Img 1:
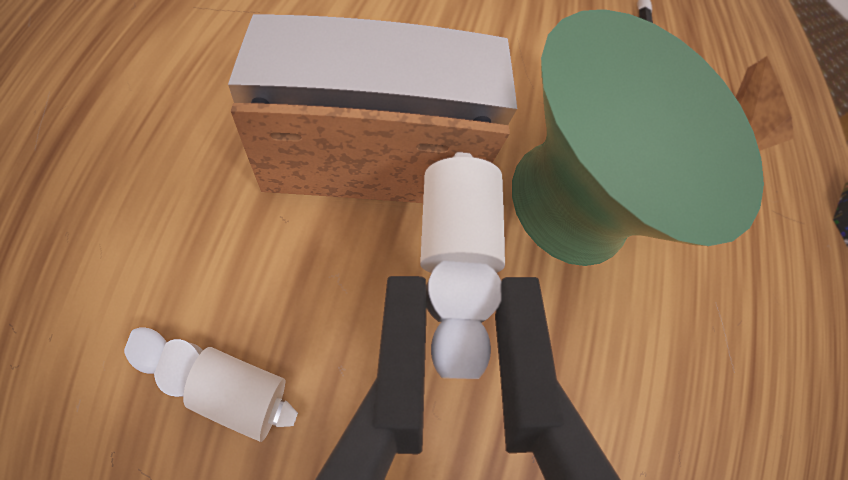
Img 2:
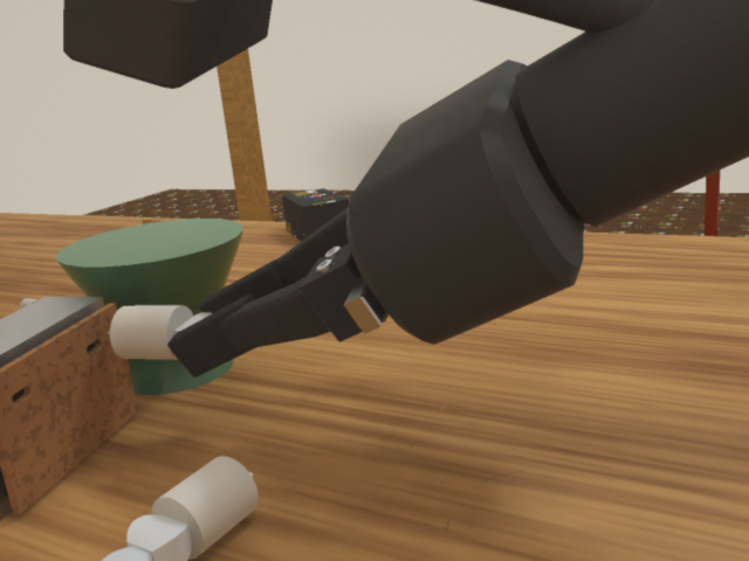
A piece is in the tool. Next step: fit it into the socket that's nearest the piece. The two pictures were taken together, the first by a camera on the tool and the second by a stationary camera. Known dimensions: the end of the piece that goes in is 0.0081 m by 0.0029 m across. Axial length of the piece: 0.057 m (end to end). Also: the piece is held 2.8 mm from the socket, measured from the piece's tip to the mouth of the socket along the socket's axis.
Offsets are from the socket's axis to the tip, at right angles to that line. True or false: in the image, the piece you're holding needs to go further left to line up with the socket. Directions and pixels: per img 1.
True
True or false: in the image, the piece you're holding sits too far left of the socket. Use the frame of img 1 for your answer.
False
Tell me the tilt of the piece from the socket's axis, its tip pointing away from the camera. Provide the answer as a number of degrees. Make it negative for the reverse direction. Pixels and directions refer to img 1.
+1
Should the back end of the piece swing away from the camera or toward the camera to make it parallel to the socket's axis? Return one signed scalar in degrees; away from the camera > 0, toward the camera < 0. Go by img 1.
+1
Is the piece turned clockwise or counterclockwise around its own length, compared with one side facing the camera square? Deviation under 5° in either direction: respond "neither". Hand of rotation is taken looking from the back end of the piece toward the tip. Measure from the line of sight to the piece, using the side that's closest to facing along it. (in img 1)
Clockwise
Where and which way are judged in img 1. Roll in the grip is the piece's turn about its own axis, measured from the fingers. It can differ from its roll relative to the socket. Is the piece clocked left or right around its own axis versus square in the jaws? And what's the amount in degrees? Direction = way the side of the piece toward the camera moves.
8° right
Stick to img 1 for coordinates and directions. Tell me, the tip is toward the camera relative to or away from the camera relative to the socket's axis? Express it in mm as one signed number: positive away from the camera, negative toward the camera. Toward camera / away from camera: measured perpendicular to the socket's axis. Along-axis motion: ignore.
-1.2
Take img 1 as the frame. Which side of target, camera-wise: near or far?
Near.
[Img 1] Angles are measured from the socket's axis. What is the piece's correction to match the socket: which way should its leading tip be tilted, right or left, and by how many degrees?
Left, 2 degrees
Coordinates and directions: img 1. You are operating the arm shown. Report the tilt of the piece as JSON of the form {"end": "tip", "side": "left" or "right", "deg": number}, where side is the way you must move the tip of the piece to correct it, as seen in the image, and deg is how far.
{"end": "tip", "side": "left", "deg": 2}
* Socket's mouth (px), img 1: [432, 148]
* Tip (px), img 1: [463, 154]
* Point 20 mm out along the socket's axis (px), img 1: [432, 216]
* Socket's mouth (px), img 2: [94, 347]
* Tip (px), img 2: [110, 332]
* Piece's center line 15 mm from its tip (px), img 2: [145, 332]
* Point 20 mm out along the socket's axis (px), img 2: [141, 347]
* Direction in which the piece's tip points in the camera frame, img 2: [-0.95, 0.02, 0.32]
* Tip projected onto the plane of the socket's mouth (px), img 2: [104, 332]
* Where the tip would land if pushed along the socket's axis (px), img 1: [463, 145]
